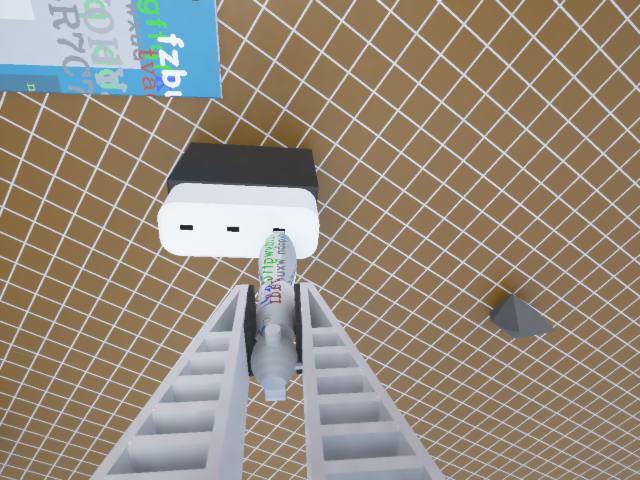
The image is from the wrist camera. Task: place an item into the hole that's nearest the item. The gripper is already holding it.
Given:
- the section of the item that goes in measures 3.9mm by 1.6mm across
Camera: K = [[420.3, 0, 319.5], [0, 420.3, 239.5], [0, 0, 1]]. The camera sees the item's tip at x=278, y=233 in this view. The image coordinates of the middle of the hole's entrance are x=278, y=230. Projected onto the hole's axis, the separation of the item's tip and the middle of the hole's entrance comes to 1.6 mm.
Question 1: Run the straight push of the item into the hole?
Not yet. Roll the item 4 degrees clockwise, as seen from its rear end. Then slide it straight in.

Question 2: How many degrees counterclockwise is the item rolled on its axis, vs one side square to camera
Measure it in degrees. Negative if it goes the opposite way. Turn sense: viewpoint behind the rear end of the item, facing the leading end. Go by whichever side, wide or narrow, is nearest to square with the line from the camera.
4

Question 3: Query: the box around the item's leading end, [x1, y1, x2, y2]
[273, 230, 284, 235]

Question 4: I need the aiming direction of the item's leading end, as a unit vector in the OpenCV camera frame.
[-0.07, -0.50, 0.87]

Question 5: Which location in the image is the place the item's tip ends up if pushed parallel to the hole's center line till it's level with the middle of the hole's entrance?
x=278, y=230

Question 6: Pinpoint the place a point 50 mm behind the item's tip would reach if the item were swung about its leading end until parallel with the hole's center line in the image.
x=276, y=329

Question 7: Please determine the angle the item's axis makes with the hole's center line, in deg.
0 degrees
